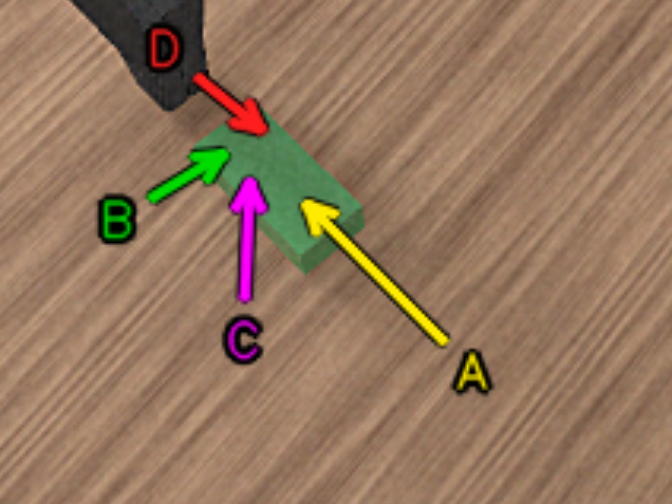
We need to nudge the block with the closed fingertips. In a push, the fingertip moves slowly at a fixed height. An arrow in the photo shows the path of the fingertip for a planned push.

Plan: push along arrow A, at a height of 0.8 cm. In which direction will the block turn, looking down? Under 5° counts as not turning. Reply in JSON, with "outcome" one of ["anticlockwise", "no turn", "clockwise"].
{"outcome": "no turn"}
